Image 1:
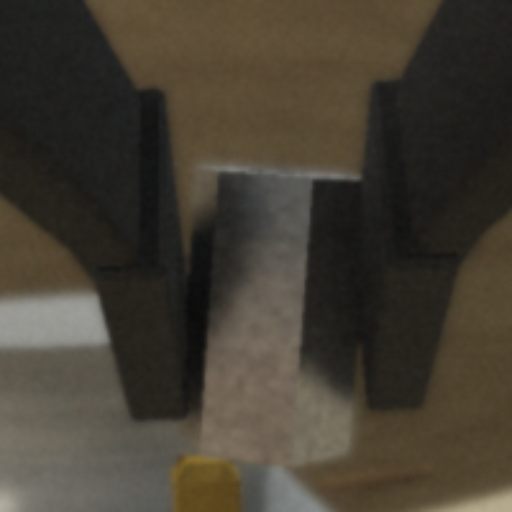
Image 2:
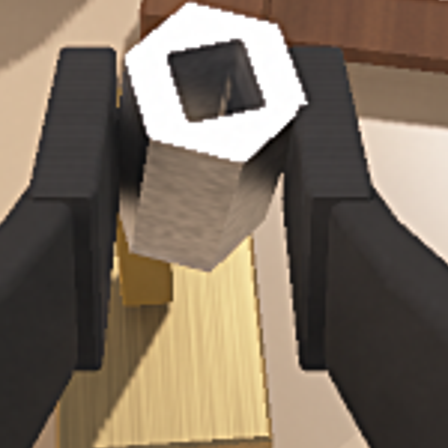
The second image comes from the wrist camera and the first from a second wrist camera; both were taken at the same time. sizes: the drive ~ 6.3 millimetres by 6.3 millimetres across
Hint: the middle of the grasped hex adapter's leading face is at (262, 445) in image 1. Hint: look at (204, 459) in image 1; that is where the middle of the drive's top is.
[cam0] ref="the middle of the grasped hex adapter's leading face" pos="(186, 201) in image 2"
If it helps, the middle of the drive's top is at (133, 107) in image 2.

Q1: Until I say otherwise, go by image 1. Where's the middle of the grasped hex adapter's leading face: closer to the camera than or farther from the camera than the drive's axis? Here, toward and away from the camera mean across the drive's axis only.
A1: closer

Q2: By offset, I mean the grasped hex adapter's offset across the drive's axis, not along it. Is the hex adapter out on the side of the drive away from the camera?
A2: No

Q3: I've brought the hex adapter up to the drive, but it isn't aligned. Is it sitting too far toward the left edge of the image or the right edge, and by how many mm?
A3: The right edge, 5.2 mm

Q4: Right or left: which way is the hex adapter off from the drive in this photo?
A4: It's off to the right.

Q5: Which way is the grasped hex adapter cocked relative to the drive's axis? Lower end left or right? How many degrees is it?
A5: 6° left

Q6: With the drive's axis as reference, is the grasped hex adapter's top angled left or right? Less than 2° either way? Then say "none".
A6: right

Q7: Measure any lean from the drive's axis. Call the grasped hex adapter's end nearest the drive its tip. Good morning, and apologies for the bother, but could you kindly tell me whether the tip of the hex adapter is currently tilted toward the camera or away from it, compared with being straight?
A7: Away

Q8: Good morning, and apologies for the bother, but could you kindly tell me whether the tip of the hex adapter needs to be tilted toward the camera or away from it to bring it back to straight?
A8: Toward

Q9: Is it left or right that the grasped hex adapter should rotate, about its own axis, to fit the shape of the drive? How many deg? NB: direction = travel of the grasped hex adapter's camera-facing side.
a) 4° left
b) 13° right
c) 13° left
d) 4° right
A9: c

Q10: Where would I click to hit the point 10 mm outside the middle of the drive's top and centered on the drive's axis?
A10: (199, 354)

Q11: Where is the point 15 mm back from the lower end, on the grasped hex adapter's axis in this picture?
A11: (275, 268)

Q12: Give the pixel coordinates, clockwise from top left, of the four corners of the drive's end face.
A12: (176, 454), (230, 451), (233, 463), (177, 466)

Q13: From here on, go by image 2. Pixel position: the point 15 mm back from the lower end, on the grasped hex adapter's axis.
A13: (204, 126)

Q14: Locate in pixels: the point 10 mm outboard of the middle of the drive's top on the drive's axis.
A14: (129, 53)

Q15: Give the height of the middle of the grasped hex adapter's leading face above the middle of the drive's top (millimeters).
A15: 3.8

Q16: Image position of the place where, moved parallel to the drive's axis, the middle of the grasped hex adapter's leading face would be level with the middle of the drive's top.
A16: (187, 219)

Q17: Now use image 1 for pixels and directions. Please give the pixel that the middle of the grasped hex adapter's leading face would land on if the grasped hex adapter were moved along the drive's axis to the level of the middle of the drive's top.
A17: (264, 488)

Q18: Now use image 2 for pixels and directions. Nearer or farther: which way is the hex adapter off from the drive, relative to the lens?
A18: Nearer

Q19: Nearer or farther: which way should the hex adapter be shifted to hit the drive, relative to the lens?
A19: Farther
